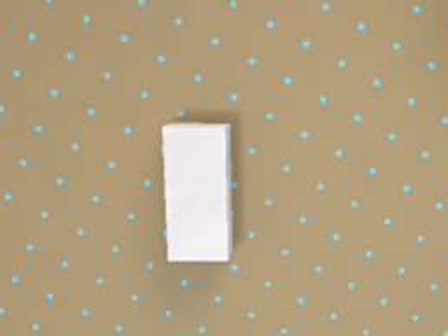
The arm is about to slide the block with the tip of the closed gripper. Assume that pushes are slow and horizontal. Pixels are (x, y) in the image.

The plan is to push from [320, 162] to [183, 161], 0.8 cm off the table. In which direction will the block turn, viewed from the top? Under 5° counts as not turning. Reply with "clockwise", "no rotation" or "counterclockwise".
counterclockwise
